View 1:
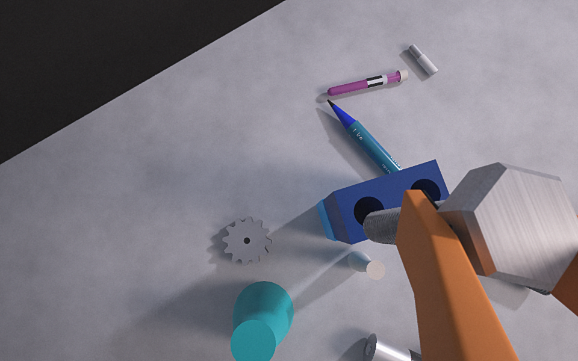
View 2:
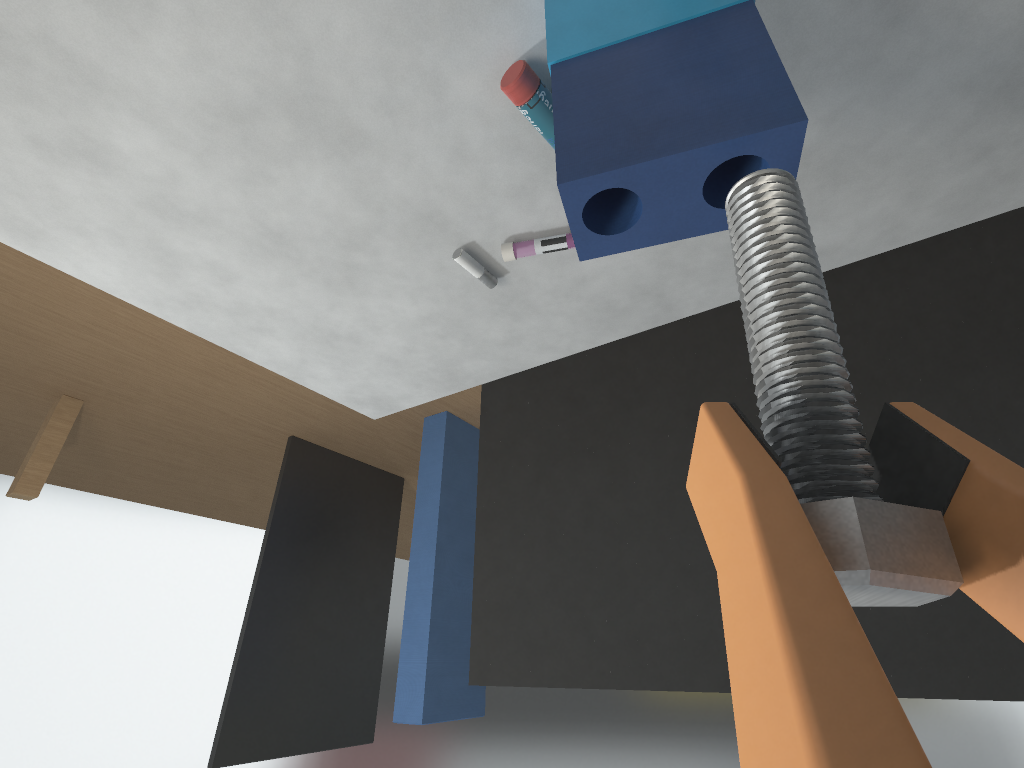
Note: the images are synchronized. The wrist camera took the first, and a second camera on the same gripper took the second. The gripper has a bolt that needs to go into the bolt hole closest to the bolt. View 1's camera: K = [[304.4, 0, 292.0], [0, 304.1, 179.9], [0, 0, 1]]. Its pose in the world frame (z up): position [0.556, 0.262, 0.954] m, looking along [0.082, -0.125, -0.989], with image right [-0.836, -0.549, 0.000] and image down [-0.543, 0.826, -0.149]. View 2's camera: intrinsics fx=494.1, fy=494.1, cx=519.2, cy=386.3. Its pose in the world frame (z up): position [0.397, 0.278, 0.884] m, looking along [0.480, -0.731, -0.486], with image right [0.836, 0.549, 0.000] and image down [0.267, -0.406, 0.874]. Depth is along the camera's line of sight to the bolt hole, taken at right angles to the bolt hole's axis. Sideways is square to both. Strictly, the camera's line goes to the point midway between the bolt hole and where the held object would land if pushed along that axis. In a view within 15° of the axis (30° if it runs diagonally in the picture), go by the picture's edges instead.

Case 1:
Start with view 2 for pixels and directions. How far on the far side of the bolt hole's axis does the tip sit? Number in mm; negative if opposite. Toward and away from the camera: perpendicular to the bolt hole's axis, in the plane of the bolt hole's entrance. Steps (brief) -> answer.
View 2: tip at (760, 195), bolt hole at (735, 183)
View 1: tip at (377, 226), bolt hole at (369, 211)
Let g be the gap along the axis, d the offset away from view 2's camera, and s the offset to the right in view 2
s ≈ 5.3 mm
In view 2 it looks 6.0 mm out along the axis: 0.69 g + 0.72 d - 0.01 s = 6.0
In view 1 it looks 10.1 mm across the axis (down is positive): -0.92 d + 0.4 s = 10.1
Solving: g = 17.8 mm, d = -8.7 mm
Answer: -8.7
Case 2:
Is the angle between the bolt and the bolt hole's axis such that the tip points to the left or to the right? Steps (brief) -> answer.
Tip at (760, 195)
50 mm back along its center line: (789, 334)
If it were straight, that would be at (808, 334)
The difference has a component of 17.4 px to the left
At about 4.66 px/mm, that's 17.4 / 4.66 = 3.7 mm
Its tail end leans asin(3.7 / 50) = 4° that way, so its tip points to the right
Answer: Right
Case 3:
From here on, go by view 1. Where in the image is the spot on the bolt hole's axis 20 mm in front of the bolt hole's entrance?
(377, 210)
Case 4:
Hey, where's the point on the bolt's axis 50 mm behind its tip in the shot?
(417, 226)
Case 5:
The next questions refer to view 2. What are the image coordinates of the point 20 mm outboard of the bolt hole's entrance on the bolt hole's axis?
(749, 226)
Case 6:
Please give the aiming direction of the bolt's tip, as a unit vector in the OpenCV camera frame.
[0.09, -0.87, 0.48]
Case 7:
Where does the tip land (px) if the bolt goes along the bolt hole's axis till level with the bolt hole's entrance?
(746, 156)
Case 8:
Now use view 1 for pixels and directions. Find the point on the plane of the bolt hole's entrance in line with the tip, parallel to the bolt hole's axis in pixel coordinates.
(370, 226)
